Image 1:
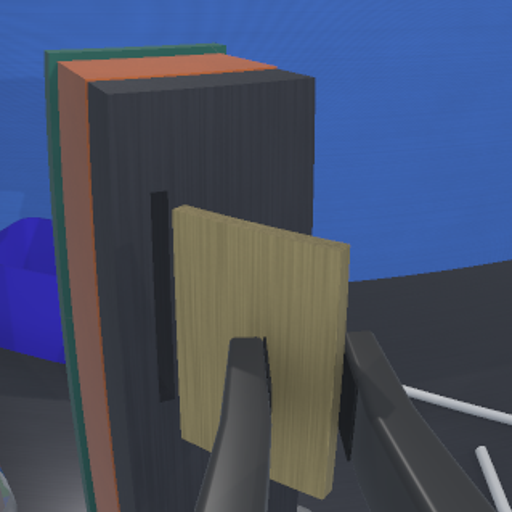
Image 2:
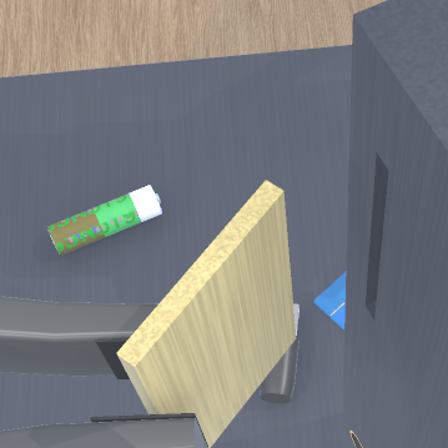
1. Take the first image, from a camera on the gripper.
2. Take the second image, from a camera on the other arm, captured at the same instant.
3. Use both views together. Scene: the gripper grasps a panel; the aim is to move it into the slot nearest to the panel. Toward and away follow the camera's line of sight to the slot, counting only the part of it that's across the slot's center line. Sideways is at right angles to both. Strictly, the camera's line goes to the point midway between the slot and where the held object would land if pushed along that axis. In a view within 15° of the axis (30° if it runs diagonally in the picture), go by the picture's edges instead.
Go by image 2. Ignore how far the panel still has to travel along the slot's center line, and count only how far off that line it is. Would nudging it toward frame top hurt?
Yes

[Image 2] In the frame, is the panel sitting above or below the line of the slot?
Above

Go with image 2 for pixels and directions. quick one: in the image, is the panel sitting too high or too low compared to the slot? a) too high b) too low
a

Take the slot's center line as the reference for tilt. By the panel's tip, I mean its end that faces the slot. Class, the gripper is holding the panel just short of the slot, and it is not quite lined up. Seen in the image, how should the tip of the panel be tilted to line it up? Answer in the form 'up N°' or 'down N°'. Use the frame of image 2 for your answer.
down 24.4°

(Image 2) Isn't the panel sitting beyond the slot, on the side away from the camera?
No

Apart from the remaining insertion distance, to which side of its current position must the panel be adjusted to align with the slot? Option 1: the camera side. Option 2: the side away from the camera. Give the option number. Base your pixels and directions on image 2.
2

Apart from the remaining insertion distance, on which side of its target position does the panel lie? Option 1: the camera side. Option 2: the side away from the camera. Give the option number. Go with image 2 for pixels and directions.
1

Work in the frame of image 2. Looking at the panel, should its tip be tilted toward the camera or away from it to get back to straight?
toward

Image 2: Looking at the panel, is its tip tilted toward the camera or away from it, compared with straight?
away

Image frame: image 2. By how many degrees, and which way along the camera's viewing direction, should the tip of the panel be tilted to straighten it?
12.8° toward the camera
